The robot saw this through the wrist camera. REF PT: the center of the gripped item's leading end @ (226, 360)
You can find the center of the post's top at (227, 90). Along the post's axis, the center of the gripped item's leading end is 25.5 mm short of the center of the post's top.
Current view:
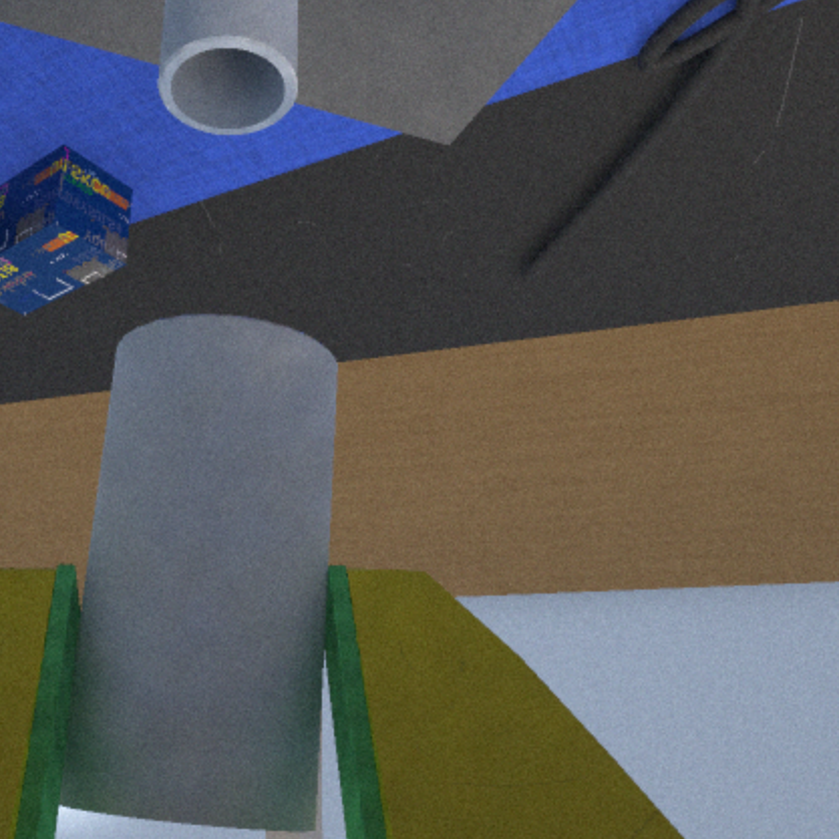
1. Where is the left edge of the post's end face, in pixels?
(158, 88)
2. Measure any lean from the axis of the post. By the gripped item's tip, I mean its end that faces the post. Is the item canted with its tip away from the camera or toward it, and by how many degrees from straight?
Tip toward the camera, 4°
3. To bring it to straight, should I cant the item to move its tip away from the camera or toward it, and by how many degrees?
Tip away from the camera, 4°
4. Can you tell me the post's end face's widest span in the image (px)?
139 px
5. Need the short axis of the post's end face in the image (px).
98 px
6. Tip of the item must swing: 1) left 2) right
1
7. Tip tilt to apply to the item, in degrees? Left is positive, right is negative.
+3°
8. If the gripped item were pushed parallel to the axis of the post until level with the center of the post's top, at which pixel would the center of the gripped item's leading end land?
(236, 101)
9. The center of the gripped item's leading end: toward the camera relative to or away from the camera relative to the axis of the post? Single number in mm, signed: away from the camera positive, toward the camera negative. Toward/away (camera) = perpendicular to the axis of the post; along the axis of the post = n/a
1.3
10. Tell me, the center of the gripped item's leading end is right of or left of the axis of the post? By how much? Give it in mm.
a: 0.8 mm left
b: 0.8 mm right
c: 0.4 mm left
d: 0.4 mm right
b
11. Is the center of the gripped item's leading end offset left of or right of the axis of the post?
right
